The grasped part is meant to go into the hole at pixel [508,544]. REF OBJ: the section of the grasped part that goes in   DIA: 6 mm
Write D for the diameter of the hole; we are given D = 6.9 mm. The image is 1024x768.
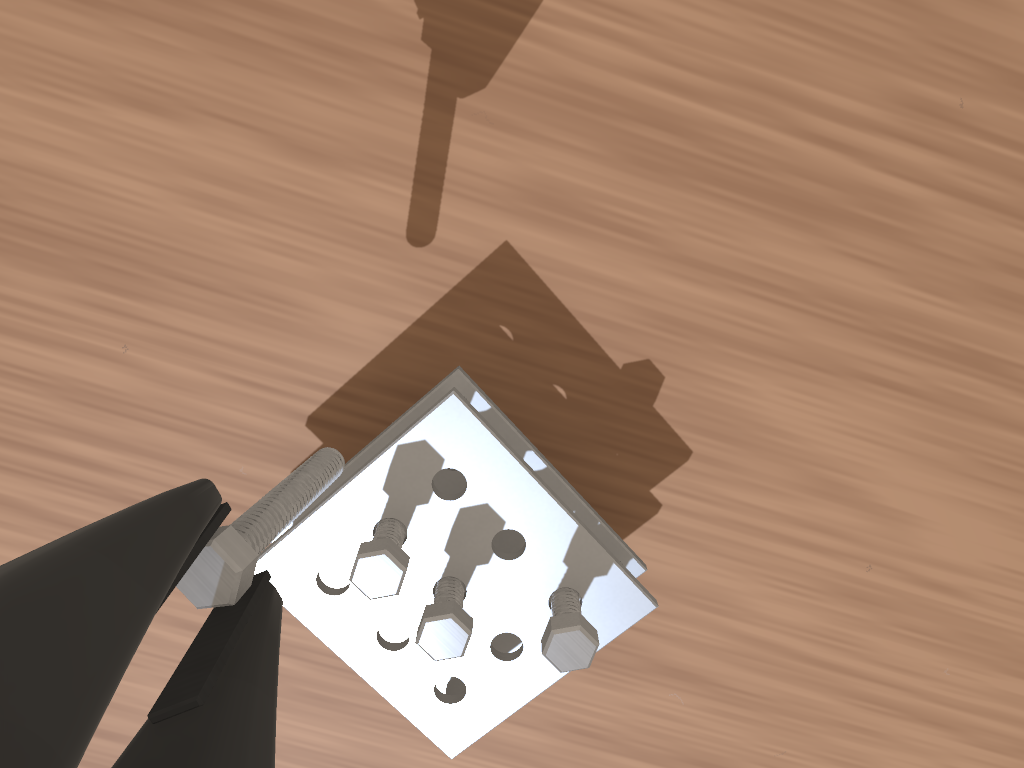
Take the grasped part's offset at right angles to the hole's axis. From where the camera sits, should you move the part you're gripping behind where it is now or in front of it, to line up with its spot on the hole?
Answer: Behind
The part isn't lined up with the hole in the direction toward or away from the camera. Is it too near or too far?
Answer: Too near
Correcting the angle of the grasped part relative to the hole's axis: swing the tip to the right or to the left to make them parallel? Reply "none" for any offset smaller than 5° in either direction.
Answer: left
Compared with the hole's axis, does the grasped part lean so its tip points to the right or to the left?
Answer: right
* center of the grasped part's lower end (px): (330, 462)
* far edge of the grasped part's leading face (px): (327, 476)
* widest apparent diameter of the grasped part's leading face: 32 px
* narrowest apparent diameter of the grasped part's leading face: 28 px
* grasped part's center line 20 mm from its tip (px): (280, 506)
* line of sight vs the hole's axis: 28.1°
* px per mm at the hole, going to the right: 5.0
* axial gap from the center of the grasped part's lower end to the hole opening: 11.0 mm
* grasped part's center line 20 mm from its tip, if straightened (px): (303, 512)
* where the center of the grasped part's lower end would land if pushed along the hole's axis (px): (342, 439)
